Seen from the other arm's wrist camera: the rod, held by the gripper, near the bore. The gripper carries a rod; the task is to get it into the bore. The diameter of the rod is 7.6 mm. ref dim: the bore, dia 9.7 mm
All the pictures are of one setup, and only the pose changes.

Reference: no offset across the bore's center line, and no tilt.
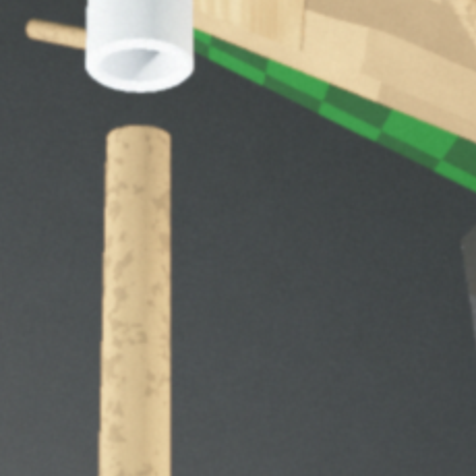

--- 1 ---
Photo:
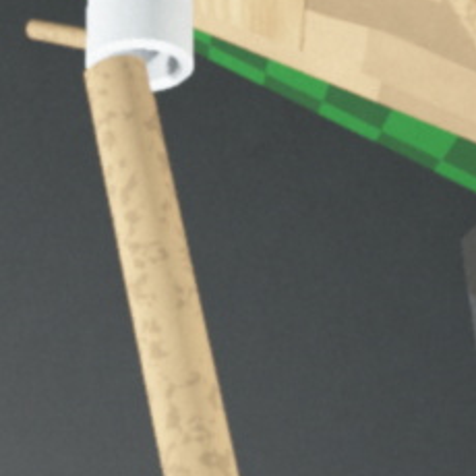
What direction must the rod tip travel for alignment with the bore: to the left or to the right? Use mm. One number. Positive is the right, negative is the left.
3
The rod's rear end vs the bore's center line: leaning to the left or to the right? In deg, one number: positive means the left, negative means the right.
-12
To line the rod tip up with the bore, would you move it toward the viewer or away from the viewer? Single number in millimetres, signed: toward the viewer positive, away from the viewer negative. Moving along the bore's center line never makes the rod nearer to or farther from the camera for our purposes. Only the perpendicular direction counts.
-2
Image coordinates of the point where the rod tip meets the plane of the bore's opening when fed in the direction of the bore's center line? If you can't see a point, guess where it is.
[115, 60]
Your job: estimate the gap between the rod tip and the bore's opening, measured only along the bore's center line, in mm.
1 mm

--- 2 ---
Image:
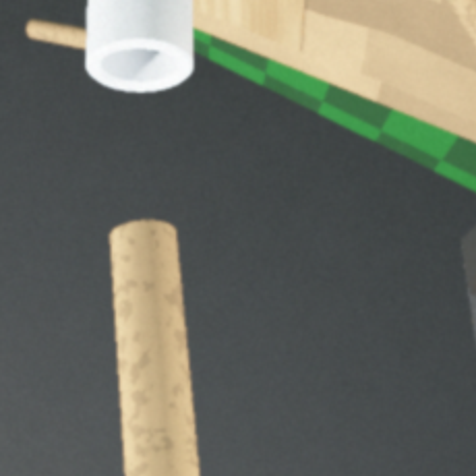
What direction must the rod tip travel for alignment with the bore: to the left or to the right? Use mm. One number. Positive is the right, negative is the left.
-1
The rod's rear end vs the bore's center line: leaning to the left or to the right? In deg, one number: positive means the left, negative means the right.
-5
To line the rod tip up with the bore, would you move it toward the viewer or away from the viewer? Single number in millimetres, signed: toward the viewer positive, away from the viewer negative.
0
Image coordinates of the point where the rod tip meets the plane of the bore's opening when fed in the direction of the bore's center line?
[144, 66]
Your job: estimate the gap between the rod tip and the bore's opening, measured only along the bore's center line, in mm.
22 mm
